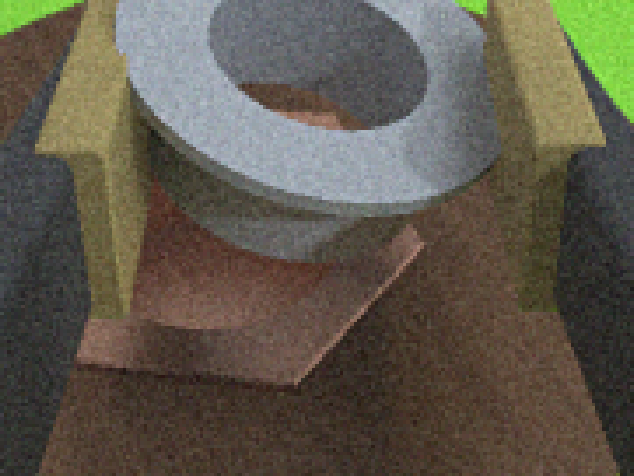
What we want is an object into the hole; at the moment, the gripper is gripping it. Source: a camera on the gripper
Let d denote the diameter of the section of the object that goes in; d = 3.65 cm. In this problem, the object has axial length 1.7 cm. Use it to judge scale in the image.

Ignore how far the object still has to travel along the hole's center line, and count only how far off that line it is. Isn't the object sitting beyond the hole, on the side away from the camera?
No
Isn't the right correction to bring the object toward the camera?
No
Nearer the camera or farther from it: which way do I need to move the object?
Farther from it.
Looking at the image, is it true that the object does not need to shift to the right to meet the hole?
Yes
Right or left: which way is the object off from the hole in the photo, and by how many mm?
Right, 10.6 mm
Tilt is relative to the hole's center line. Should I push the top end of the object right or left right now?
Left
